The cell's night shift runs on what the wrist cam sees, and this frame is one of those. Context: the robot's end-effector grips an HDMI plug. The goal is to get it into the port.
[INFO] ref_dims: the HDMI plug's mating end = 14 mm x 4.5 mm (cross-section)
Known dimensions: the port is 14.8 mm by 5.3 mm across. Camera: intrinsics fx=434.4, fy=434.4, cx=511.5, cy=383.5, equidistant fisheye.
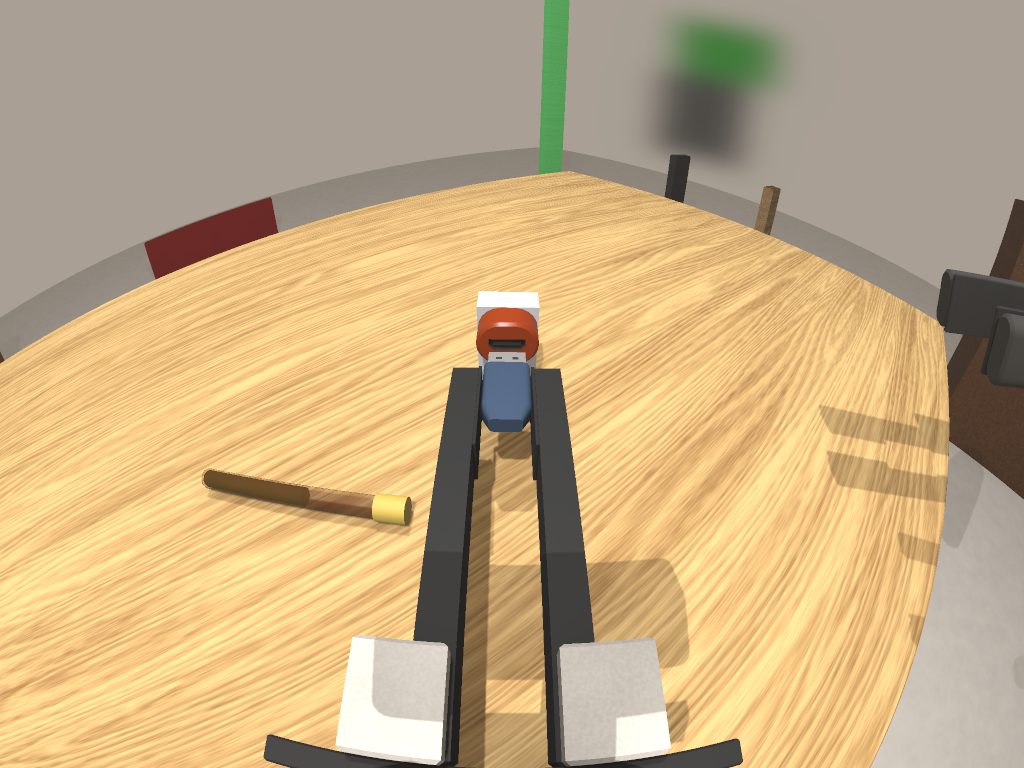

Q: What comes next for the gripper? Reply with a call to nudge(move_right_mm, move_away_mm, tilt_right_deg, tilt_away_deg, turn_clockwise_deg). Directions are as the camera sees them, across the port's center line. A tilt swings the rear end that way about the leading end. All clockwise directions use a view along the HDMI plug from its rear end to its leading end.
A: nudge(-0.2, 0.0, 0, 0, 0)
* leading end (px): (507, 356)
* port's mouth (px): (506, 344)
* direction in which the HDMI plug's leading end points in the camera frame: [0.00, -0.63, 0.78]
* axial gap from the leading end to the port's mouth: 8.1 mm
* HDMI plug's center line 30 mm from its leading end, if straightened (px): (506, 408)
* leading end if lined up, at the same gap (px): (506, 356)
